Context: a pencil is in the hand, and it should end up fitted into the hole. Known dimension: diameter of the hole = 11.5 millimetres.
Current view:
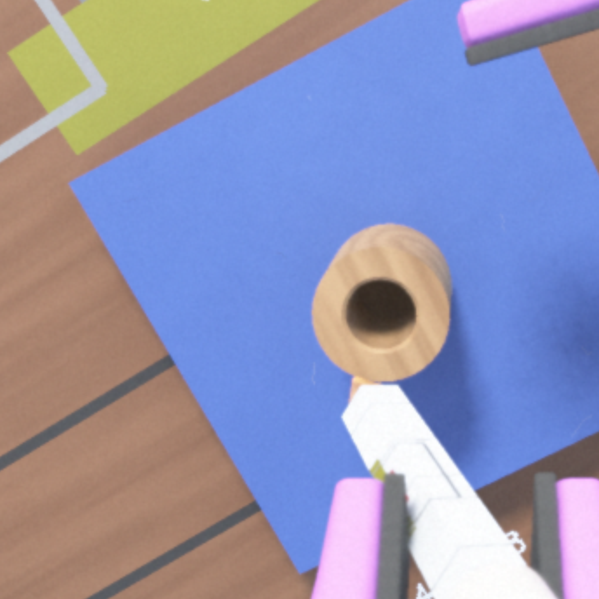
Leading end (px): (356, 379)
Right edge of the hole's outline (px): (416, 315)
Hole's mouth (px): (380, 315)
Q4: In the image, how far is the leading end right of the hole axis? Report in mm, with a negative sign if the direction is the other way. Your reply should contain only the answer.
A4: -4.2
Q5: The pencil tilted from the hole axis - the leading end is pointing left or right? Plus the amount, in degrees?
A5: 14° left
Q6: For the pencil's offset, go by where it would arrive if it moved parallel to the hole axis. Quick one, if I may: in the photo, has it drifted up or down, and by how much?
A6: Down, 10.7 mm
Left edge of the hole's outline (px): (345, 315)
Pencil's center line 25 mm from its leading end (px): (382, 423)
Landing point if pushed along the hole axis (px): (356, 379)
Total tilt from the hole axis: 14°
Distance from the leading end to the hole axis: 11.5 mm
